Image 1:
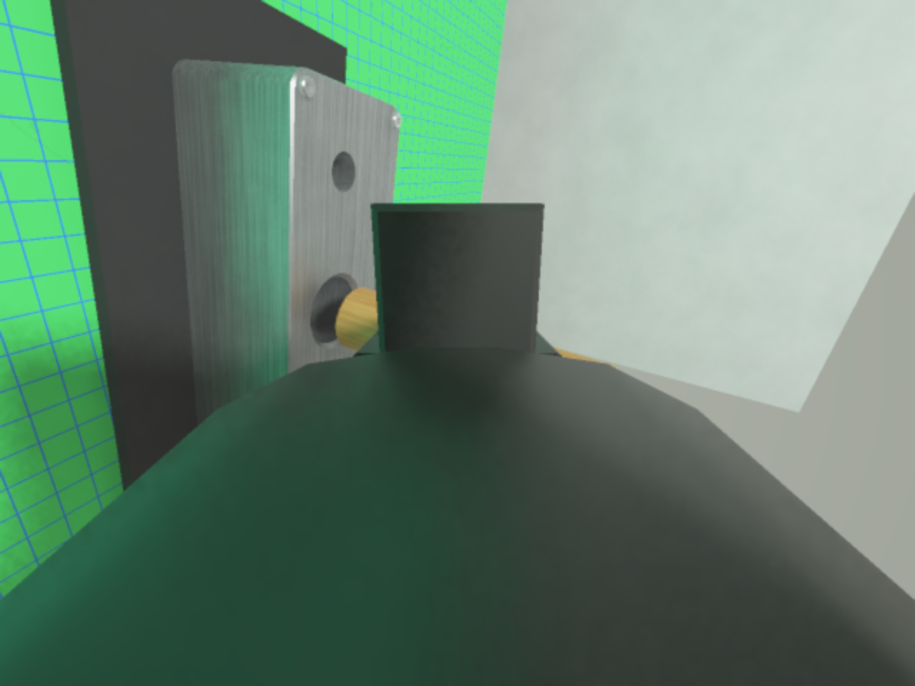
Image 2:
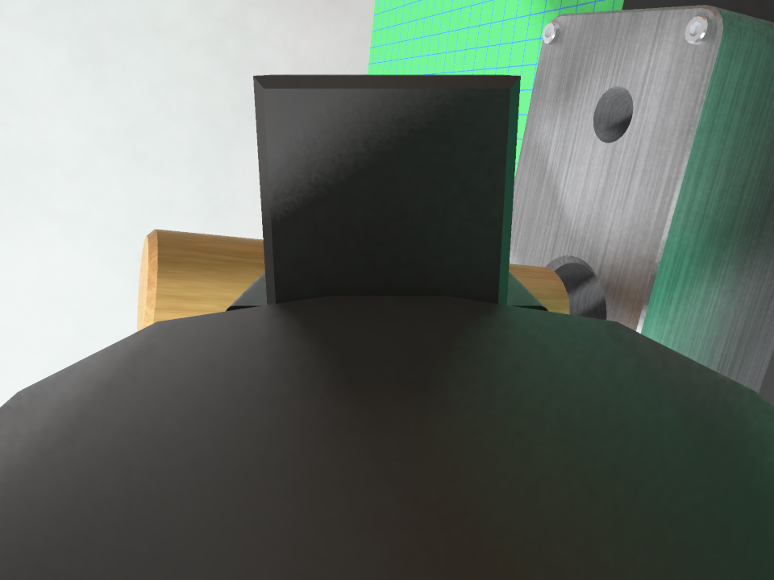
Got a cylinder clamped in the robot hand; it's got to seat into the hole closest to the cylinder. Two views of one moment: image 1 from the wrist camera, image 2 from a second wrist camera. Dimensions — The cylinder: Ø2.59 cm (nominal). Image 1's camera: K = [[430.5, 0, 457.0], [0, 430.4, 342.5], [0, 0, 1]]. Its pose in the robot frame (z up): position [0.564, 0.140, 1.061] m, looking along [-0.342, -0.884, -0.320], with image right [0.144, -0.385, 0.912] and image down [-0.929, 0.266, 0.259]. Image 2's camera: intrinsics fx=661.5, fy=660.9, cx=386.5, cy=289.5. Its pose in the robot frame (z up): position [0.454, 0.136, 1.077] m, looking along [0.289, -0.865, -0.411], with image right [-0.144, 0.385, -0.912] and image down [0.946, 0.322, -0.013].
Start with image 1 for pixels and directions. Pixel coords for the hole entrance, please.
x=337, y=311

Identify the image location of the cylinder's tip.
x=352, y=316

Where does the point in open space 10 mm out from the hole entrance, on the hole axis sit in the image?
x=357, y=317

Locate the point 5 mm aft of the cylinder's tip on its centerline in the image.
x=363, y=320

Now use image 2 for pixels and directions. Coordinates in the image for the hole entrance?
x=565, y=313

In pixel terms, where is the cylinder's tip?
x=542, y=313

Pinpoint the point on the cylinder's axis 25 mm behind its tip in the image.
x=465, y=309

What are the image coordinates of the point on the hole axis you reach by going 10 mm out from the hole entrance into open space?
x=536, y=313

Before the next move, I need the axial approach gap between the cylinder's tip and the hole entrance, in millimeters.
8.3

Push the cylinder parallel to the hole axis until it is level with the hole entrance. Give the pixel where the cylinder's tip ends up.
x=566, y=313

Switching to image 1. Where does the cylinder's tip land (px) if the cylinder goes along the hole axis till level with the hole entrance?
x=336, y=311

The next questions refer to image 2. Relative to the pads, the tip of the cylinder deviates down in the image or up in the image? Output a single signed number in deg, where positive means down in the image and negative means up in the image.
11

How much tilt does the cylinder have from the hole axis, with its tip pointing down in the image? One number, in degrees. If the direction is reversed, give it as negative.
3
